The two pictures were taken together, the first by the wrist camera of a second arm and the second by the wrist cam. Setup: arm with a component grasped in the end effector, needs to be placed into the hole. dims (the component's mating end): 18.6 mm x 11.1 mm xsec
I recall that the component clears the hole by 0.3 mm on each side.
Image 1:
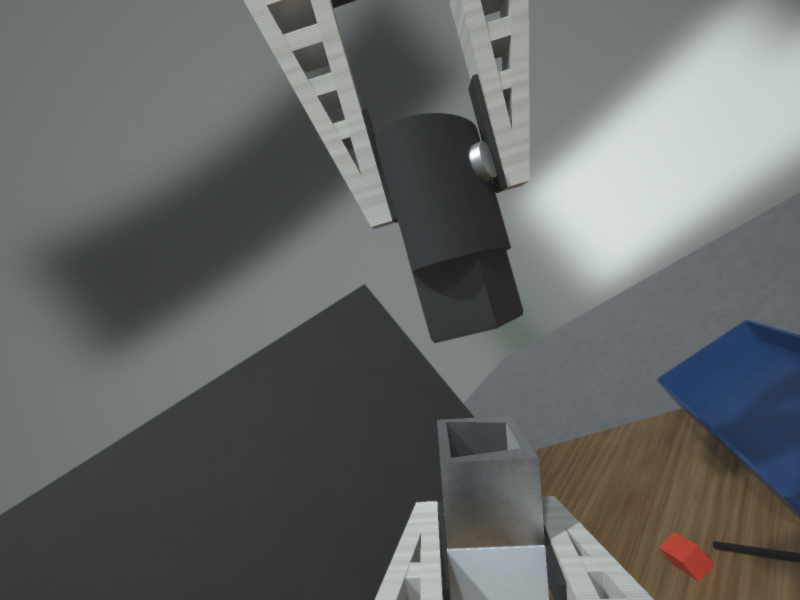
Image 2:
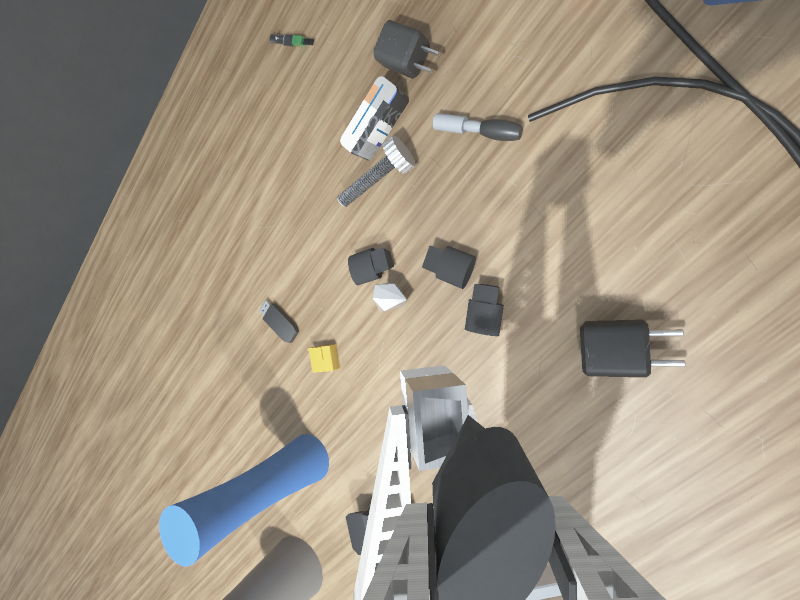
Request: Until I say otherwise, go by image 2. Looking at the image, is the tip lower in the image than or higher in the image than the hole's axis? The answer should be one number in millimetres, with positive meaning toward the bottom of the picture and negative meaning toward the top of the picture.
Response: 0.0

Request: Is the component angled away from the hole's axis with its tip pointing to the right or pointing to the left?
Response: Right

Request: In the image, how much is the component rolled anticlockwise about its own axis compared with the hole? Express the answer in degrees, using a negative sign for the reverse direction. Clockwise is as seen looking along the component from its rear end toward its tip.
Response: -31.1
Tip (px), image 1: (483, 327)
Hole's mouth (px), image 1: (480, 436)
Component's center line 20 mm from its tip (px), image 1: (452, 220)
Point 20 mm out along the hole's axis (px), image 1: (472, 326)
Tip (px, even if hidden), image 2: (470, 458)
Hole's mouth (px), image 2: (442, 427)
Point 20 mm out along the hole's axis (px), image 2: (463, 459)
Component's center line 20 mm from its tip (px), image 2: (482, 503)
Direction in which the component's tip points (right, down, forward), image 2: [0.05, -0.08, 1.00]
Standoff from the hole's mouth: 19.6 mm
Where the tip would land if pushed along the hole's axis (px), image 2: (449, 427)
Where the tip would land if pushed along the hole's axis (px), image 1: (491, 435)

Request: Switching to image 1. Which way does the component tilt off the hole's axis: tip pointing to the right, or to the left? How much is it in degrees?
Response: 11.4° right

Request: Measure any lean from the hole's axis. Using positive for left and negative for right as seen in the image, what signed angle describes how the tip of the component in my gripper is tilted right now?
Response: -11.4°
